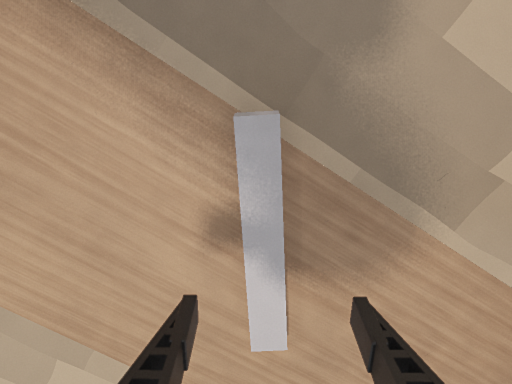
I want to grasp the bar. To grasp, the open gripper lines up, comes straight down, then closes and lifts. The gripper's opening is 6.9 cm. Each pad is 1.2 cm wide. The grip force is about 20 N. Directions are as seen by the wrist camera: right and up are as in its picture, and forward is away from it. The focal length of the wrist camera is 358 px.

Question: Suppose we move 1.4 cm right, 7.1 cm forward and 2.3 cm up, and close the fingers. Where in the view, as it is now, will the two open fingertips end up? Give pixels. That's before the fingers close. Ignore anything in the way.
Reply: (237, 237) and (343, 238)

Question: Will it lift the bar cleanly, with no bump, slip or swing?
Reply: Yes.
